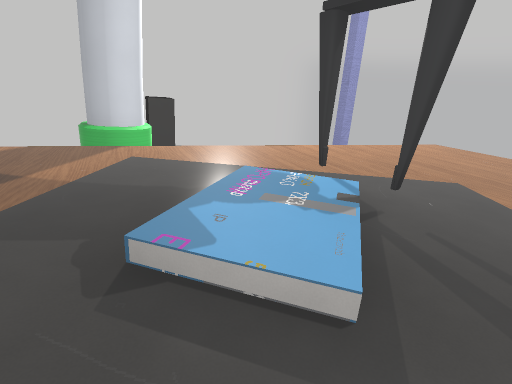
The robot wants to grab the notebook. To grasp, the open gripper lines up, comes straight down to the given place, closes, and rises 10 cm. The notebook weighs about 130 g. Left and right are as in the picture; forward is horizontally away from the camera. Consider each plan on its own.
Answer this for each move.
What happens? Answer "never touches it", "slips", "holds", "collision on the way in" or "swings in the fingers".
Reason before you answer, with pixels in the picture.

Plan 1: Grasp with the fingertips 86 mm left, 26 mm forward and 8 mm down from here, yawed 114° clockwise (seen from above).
Open fingertips: (204, 169) and (281, 172)
Their height above the table: 8 mm
Way in: clear.
The fingers overlap it by 5 mm from their tips.
They meet a corner or a slope.
That's too steep for friction to hold.
Answer: slips

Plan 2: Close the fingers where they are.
Open fingertips: (323, 166) and (392, 188)
Their height above the table: 16 mm
Way in: clear.
Between the pads: nothing. They close 3 mm short of it.
Answer: never touches it
